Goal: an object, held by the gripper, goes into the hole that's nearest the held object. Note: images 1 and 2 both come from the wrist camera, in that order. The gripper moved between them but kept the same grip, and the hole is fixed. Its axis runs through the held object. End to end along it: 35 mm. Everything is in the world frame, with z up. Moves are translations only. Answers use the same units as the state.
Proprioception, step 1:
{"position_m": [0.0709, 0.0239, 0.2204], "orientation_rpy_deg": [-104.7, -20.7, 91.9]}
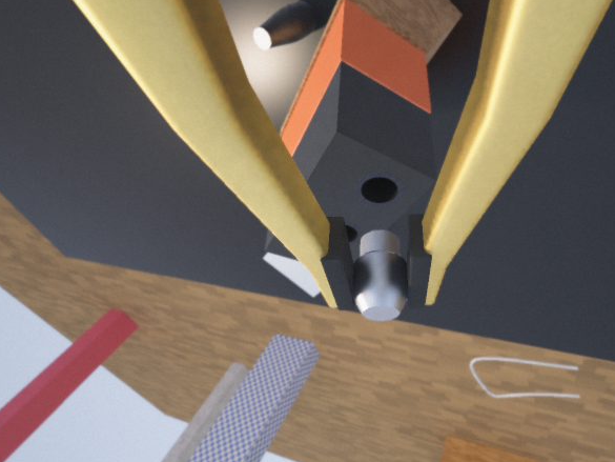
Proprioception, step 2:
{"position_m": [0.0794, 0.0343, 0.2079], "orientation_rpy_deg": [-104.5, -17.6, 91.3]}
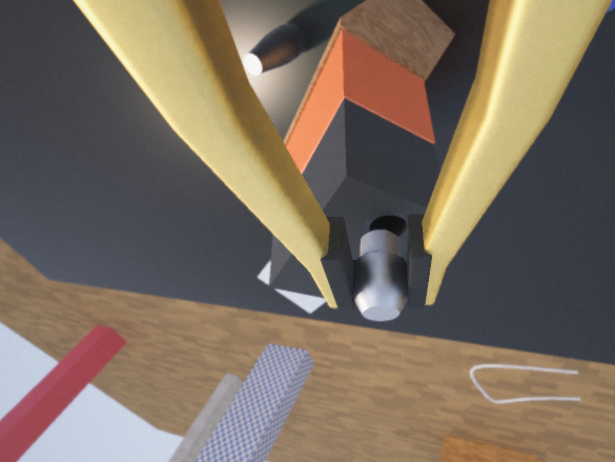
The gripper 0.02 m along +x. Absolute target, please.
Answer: [0.0994, 0.0343, 0.2079]
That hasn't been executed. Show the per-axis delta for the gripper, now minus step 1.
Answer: [0.0085, 0.0104, -0.0125]
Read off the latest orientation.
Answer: [-104.5, -17.6, 91.3]
